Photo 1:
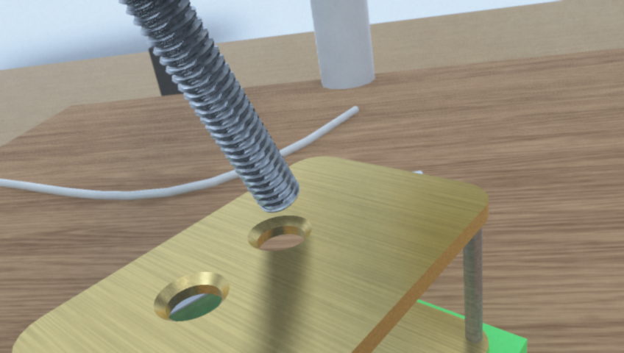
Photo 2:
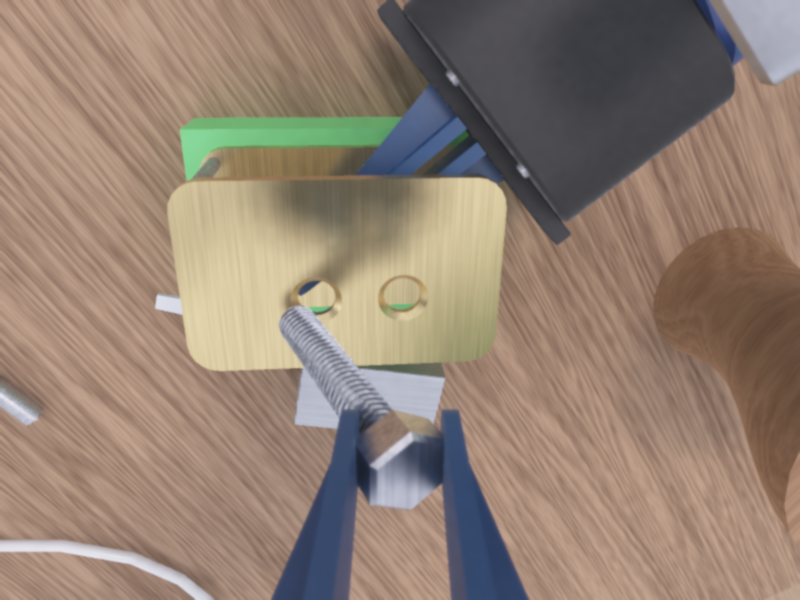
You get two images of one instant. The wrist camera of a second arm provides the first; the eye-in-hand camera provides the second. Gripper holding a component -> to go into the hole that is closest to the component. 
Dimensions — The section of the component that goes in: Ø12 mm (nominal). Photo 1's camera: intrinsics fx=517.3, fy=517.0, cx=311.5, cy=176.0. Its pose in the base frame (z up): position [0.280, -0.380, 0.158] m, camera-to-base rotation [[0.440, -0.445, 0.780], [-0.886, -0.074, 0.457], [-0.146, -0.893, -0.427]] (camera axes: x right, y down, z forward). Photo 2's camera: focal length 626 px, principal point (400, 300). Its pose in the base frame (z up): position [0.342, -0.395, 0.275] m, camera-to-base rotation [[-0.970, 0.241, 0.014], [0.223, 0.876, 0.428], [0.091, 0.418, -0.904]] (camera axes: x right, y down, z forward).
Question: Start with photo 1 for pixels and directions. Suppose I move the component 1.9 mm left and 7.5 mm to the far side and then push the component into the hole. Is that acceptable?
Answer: No. That move goes the wrong way. Swing the component's tail end 17° right and 14° to the far side, pivoting on its leading end. Shift the component 1.9 mm left and 7.5 mm to the near side. Then push it straight in.
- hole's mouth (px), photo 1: (279, 232)
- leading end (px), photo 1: (280, 196)
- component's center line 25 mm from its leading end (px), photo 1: (234, 124)
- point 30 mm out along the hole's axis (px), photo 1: (256, 119)
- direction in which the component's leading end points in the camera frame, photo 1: [0.38, 0.68, 0.63]
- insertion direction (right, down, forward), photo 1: [0.15, 0.89, 0.43]
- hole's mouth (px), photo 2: (316, 300)
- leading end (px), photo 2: (296, 321)
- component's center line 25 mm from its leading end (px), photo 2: (324, 358)
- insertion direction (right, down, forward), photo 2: [-0.09, -0.42, 0.90]
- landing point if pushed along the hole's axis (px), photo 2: (297, 313)
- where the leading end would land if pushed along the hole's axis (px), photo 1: (284, 216)

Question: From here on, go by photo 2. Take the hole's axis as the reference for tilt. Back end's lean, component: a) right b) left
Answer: a

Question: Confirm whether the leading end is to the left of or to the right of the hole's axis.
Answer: left

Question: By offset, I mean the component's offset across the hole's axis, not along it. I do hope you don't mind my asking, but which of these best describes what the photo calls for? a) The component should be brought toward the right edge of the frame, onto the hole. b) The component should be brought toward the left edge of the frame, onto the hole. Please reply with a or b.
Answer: a
